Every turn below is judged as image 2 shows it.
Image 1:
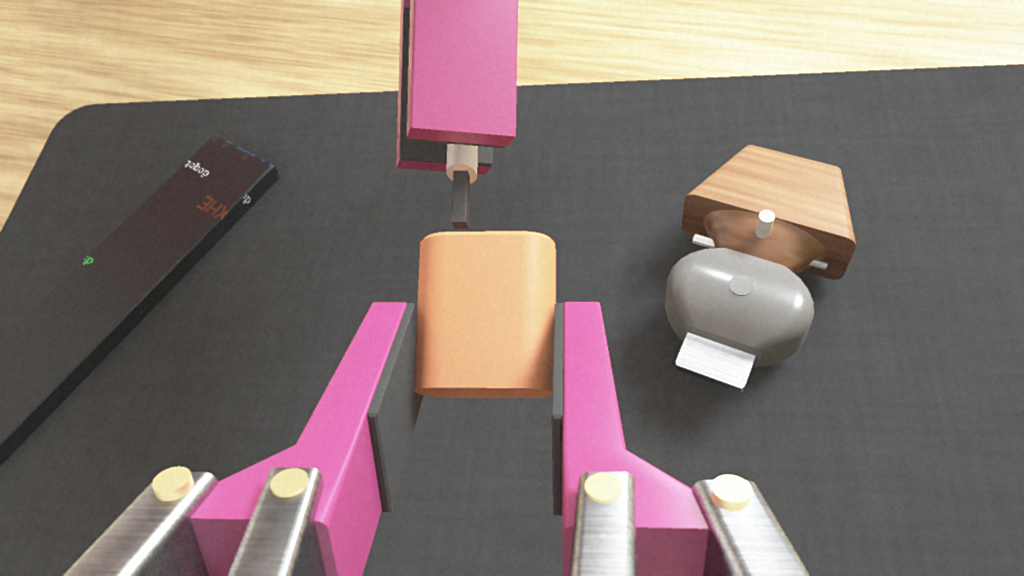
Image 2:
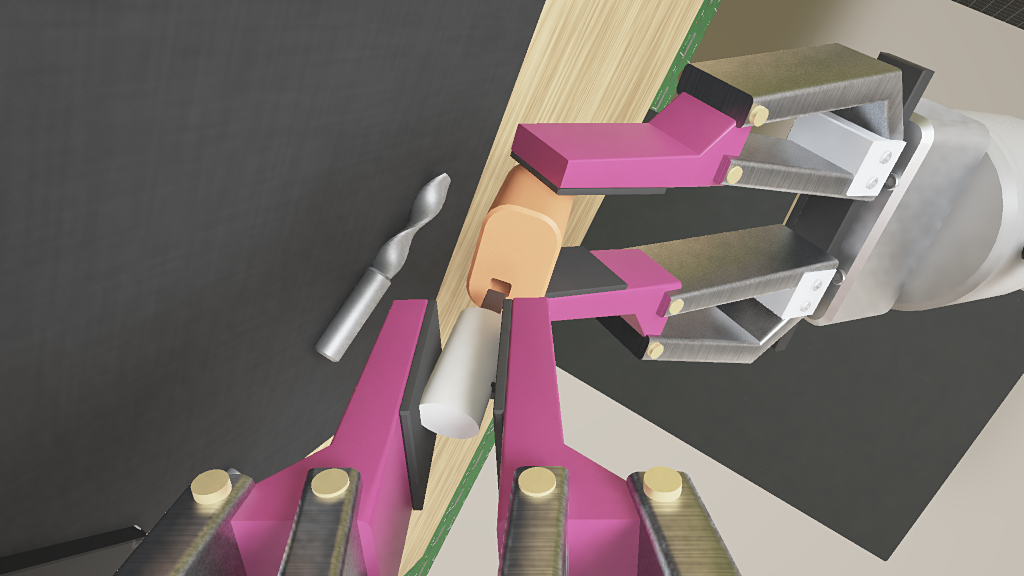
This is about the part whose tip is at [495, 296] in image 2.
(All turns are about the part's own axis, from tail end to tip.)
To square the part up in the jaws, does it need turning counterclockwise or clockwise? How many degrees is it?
Counterclockwise, 18°
